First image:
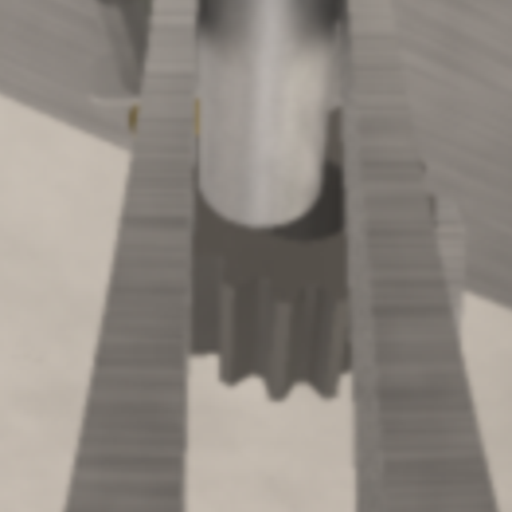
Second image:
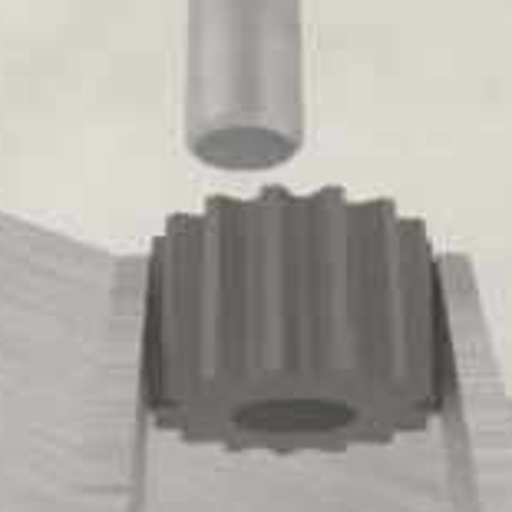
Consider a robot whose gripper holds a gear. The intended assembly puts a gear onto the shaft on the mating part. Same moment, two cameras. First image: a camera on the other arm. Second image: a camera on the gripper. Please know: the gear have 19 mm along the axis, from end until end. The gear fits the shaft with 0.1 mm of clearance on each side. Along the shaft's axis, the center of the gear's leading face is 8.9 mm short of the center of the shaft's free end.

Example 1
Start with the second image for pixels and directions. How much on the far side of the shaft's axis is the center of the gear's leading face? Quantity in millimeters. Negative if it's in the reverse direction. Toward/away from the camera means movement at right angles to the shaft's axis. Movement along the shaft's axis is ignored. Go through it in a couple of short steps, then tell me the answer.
The second image: leading end at [291, 248], shaft at [244, 150]
The first image: leading end at [302, 196], shaft at [259, 183]
Let g be the gap along the axis, d the offset away from the second image's camera, and s the offset to the right in the second image
s ≈ 4.9 mm
In the second image it looks 10.4 mm out along the axis: 0.9 g + 0.44 d - 0.01 s = 10.4
In the first image it looks 1.2 mm out along the axis: 0.63 g - 0.77 d - 0.02 s = 1.2
Solving: g = 8.9 mm, d = 5.6 mm
So: +5.6
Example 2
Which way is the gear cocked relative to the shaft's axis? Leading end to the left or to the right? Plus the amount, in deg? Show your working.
Leading end at [291, 248]
10 mm back along its center line: [293, 337]
If it were straight, that would be at [293, 338]
The difference has a component of 0.0 px to the right
At about 9.64 px/mm, that's 0.0 / 9.64 = 0.0 mm
Its back end leans asin(0.0 / 10) = 0° that way
So: 0°
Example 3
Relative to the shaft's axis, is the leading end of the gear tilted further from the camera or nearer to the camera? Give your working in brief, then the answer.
Leading end at [291, 248]
10 mm back along its center line: [293, 337]
If it were straight, that would be at [293, 338]
The difference has a component of 1.5 px nearer to the camera
At about 2.9 px/mm, that's 1.5 / 2.9 = 0.5 mm
Its back end leans asin(0.5 / 10) = 3° that way, so its leading end points further from the camera
So: further
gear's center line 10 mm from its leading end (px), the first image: [297, 253]
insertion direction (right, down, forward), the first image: [0.01, -0.76, -0.65]
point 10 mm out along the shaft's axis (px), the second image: [244, 238]
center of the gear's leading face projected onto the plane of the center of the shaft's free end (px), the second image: [290, 172]
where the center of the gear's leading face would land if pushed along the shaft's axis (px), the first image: [306, 143]
